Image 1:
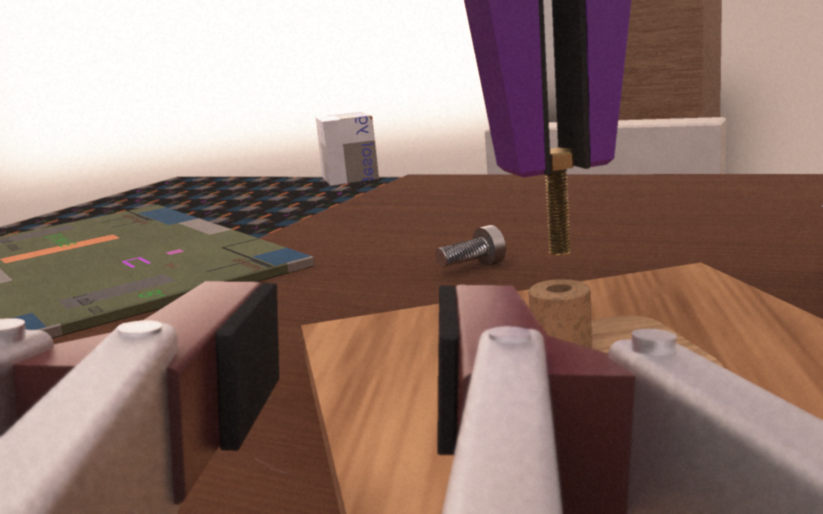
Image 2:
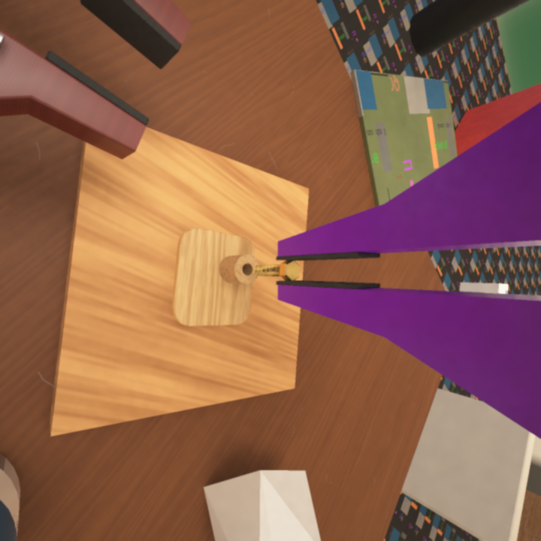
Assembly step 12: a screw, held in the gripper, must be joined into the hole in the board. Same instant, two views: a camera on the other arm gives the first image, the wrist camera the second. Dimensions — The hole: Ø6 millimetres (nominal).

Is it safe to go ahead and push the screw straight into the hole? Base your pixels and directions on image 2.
No. Shift the screw 0.5 mm up in the image. Then slide it straight in.
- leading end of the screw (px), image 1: (559,252)
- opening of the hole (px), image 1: (559,288)
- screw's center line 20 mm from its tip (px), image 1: (555,166)
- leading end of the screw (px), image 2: (258,270)
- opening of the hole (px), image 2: (247,269)
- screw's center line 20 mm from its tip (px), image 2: (287,270)
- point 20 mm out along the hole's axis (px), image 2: (273,269)
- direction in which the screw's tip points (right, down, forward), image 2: [-0.62, 0.00, 0.78]
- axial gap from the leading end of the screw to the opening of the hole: 8.5 mm
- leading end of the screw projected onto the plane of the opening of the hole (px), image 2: (247,270)
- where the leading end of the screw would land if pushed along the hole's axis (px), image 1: (561,287)
